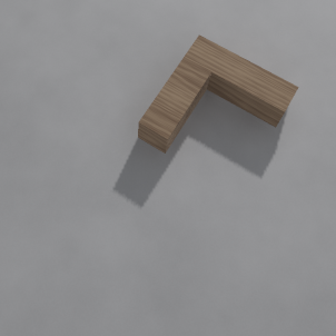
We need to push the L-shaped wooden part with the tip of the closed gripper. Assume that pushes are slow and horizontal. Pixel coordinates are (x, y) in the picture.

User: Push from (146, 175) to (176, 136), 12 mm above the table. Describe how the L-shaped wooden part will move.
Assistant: It slides along with almost no turn.
